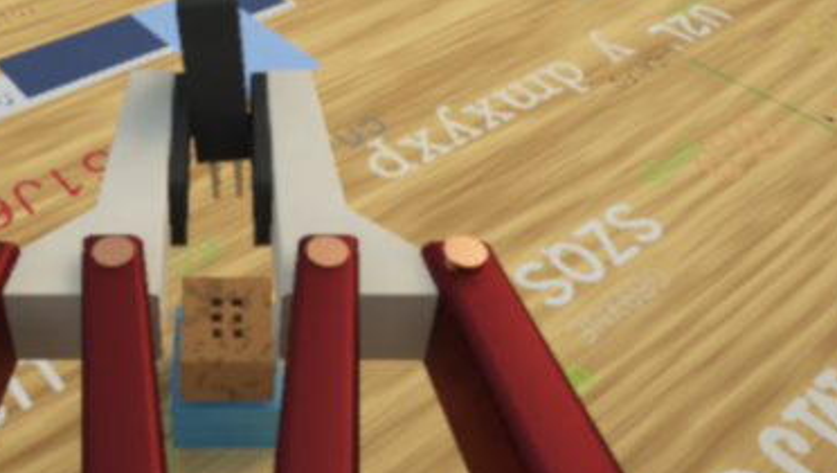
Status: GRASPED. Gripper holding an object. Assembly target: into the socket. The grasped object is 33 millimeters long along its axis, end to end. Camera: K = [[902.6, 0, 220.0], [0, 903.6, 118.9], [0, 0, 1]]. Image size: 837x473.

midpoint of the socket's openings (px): (227, 317)
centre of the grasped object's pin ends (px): (228, 181)
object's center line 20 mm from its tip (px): (215, 69)
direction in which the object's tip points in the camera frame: [0.09, 0.83, 0.55]
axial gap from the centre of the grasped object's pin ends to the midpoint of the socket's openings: 30.5 mm
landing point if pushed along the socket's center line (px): (227, 314)
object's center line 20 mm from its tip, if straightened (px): (229, 74)
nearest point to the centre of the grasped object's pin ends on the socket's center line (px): (228, 184)
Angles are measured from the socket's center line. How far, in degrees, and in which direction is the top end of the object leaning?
5° to the left
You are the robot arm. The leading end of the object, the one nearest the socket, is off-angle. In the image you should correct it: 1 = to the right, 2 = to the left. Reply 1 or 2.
2
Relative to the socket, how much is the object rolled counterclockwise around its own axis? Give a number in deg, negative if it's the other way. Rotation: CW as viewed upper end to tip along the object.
0
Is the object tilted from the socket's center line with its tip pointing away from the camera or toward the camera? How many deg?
toward, 4°
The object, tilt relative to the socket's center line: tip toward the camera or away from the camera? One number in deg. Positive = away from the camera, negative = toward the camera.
-4
